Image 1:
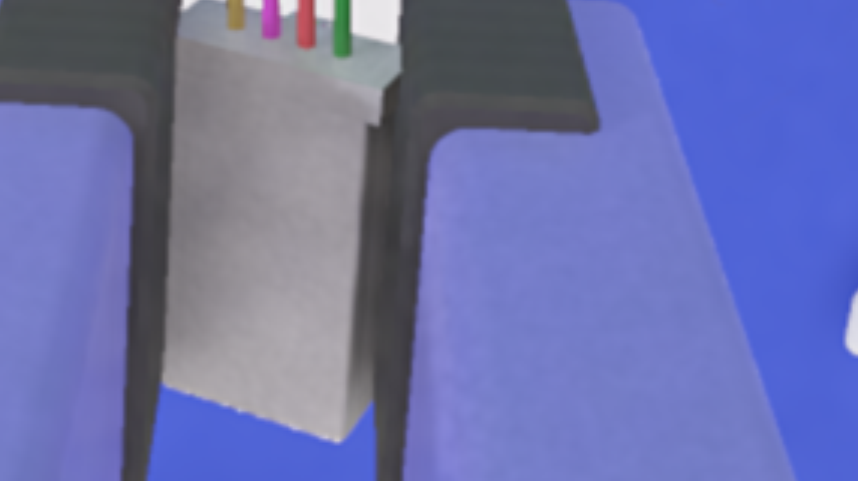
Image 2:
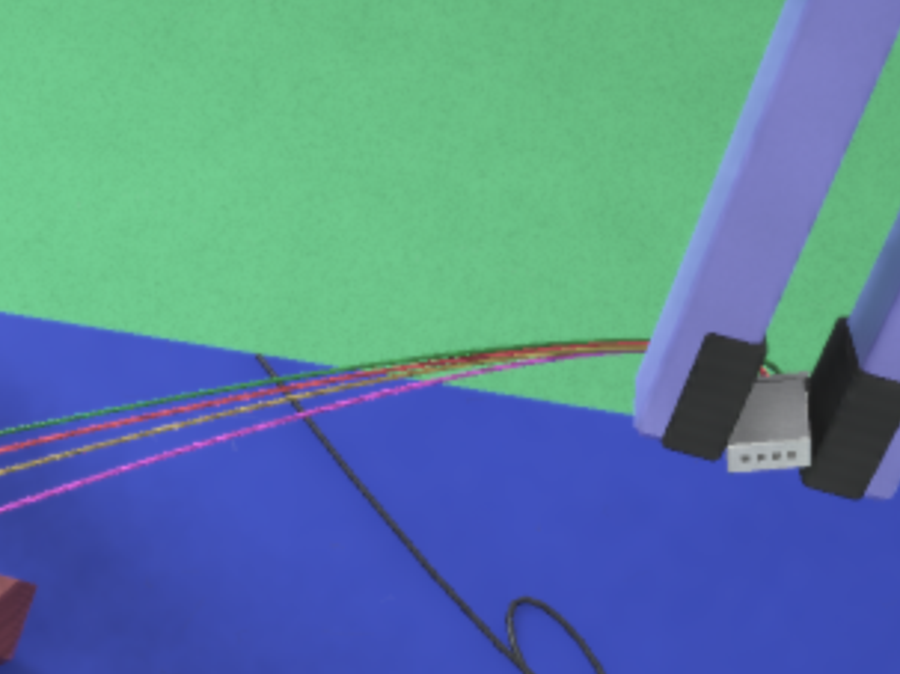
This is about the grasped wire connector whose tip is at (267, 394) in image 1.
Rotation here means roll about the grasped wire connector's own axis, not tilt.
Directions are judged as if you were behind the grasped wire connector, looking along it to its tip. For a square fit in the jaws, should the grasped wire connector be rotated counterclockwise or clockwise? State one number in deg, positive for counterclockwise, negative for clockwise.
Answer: 24

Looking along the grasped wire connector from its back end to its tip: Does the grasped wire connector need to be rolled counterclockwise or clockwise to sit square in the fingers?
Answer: Counterclockwise
